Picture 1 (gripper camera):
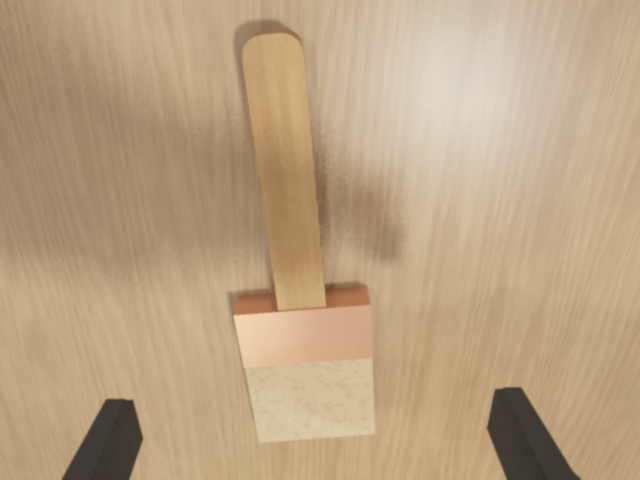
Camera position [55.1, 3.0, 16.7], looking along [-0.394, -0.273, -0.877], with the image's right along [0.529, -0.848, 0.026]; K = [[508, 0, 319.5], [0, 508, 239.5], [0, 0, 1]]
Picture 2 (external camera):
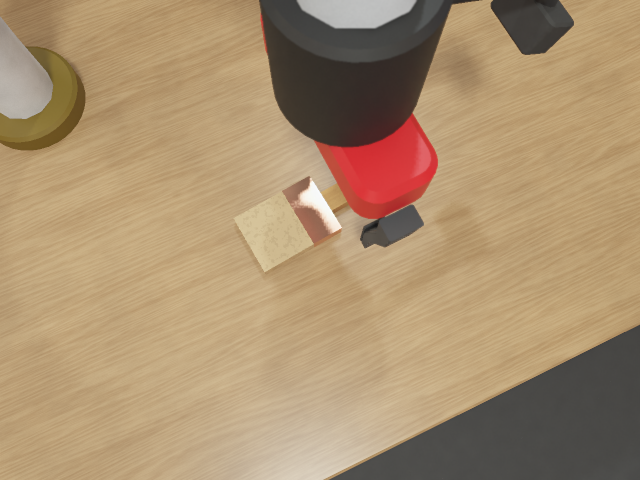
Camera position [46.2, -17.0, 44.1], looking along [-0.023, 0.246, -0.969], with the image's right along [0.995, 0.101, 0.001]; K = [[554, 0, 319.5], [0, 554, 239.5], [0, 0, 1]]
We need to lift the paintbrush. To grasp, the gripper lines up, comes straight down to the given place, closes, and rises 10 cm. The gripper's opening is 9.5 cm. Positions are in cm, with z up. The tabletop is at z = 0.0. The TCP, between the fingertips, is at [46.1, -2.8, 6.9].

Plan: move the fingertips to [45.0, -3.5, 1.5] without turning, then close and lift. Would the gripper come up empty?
Yes.
